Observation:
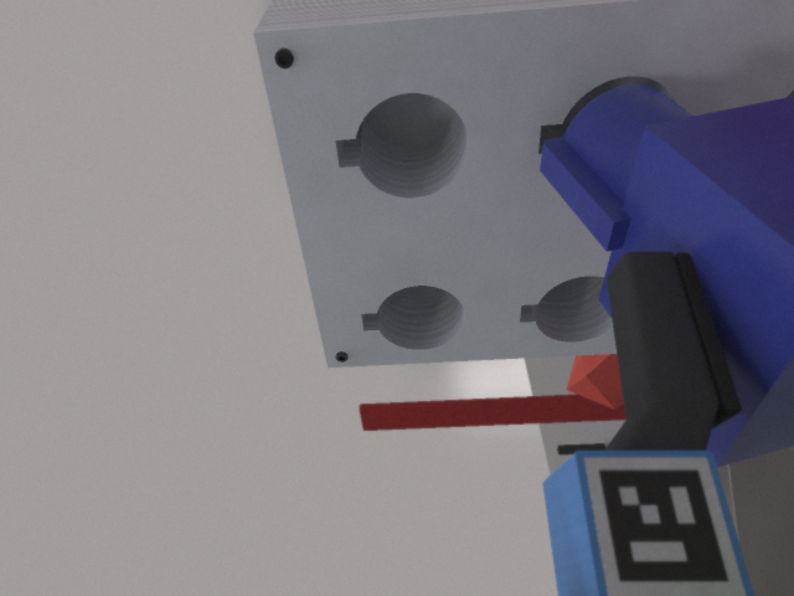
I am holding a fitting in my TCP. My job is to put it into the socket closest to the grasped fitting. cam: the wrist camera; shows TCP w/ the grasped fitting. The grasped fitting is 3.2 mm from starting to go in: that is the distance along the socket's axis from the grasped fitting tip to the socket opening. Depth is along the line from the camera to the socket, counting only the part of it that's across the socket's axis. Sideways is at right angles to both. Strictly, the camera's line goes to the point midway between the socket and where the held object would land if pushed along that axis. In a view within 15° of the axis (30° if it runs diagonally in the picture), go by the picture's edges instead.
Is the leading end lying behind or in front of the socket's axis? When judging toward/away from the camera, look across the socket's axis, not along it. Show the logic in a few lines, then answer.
Leading end at (611, 139), socket at (616, 134)
Gap along the axis ≈ 3.2 mm
Pushed straight in, it lands at (607, 133)
Its miss has a component of 6.1 px toward the viewer
Scale that way ≈ 3.62 px/mm
Offset = 6.1 / 3.62 = 1.7 mm
Final answer: In front
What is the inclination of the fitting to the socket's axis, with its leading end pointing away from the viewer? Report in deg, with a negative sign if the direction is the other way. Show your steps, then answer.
If it were straight, the fitting would be seen about 33° from end-on
It's seen about 44° from end-on
Its tail end leans 44 - 33 = 11° away from the viewer, so its leading end points toward the viewer
Final answer: -11
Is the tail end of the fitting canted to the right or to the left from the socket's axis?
Right
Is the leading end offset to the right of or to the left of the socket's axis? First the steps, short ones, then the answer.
Leading end at (611, 139), socket at (616, 134)
Gap along the axis ≈ 3.2 mm
Pushed straight in, it lands at (607, 133)
Its miss has a component of 7.1 px to the left
Scale that way ≈ 4.79 px/mm
Offset = 7.1 / 4.79 = 1.5 mm
Final answer: Left
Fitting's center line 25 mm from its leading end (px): (676, 199)
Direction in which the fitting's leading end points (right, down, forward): [-0.23, -0.67, 0.70]
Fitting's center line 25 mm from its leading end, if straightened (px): (649, 197)
